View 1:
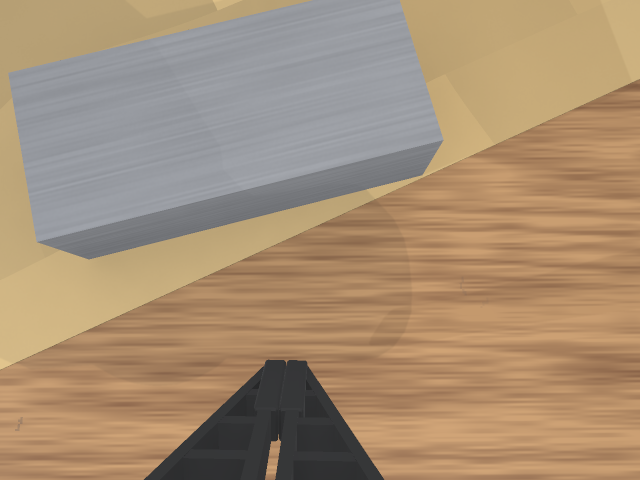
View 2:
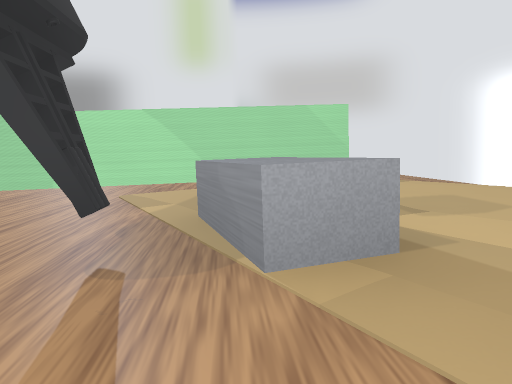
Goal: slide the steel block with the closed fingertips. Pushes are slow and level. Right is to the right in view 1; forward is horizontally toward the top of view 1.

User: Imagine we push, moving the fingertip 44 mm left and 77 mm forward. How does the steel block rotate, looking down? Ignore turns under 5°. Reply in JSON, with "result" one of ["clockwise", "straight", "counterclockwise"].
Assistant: {"result": "clockwise"}
